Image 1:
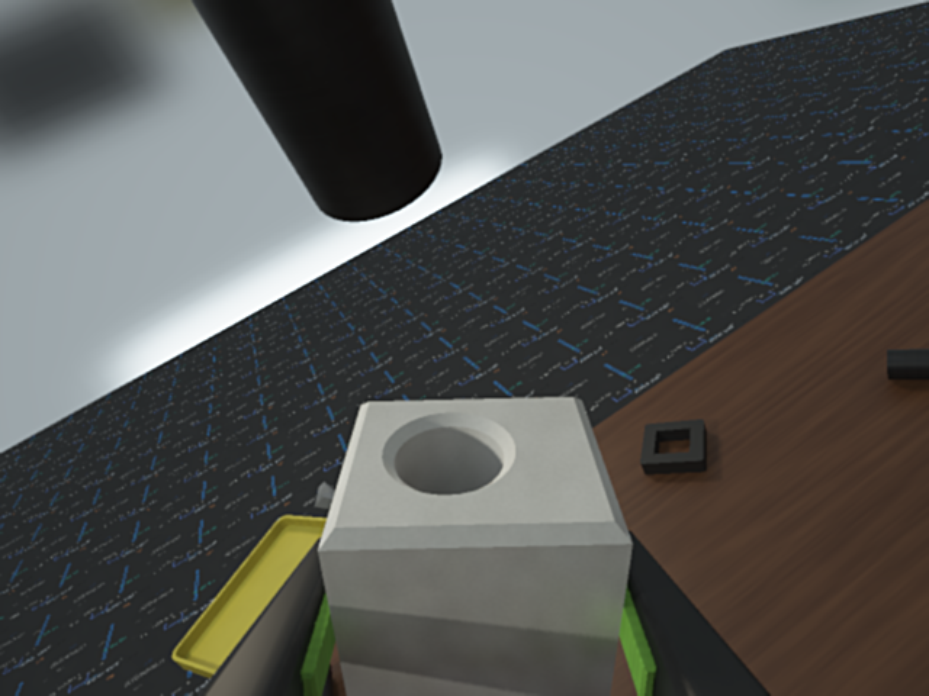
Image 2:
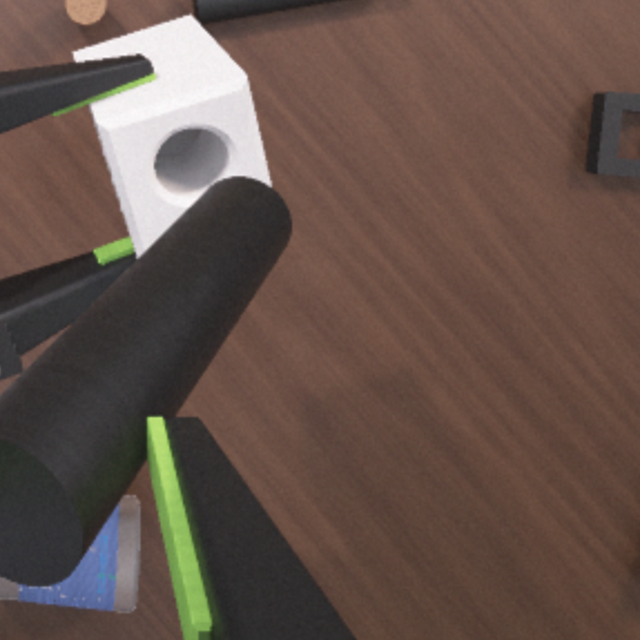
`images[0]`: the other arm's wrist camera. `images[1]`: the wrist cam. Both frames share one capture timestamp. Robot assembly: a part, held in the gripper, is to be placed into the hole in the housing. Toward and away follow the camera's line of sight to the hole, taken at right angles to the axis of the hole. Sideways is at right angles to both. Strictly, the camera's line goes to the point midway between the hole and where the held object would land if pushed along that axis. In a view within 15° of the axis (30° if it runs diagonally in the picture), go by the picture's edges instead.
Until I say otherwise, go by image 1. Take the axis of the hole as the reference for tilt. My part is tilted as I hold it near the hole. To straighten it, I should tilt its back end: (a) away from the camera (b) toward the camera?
a
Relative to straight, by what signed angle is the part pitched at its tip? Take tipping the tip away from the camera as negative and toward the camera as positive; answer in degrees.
-29°
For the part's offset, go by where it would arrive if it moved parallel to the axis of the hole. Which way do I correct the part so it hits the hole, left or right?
right
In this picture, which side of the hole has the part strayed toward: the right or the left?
It has strayed toward the left.
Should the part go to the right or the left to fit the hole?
It should go to the right.
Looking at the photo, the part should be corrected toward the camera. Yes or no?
Yes
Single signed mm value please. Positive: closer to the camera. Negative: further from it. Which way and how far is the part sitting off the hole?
-2.4
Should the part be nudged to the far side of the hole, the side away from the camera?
No
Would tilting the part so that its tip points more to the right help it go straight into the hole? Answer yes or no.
no
